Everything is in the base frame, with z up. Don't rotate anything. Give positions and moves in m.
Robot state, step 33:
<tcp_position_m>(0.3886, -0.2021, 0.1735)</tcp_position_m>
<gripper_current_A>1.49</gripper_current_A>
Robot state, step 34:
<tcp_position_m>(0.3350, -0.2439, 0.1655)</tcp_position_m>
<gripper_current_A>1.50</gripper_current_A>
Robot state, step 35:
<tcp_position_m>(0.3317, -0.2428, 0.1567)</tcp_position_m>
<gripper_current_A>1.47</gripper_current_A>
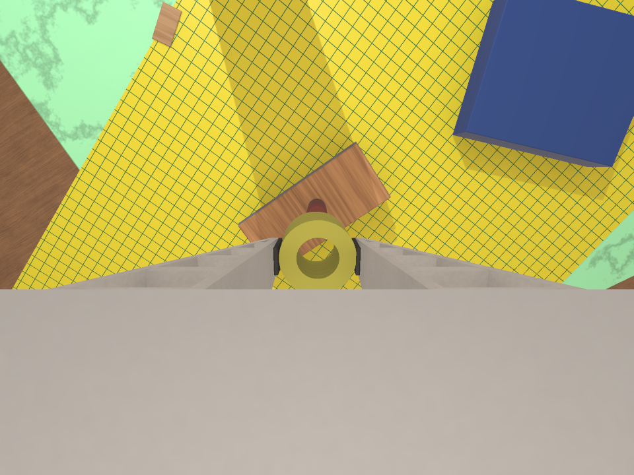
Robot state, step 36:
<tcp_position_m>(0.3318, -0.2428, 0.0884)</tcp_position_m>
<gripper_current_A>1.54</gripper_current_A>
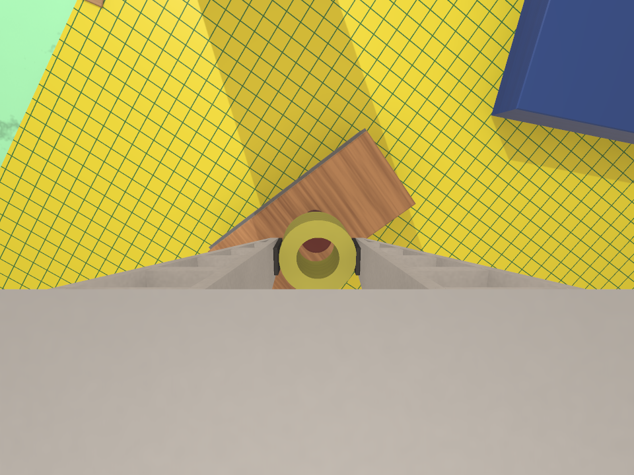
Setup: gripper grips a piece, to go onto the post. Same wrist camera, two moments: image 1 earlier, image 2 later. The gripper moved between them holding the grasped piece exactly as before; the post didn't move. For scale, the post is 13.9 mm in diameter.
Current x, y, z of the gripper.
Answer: (0.3318, -0.2428, 0.0884)

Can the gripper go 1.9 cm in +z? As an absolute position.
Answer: (0.3318, -0.2428, 0.1074)

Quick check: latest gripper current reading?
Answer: 1.54 A

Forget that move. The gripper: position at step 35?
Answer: (0.3317, -0.2428, 0.1567)
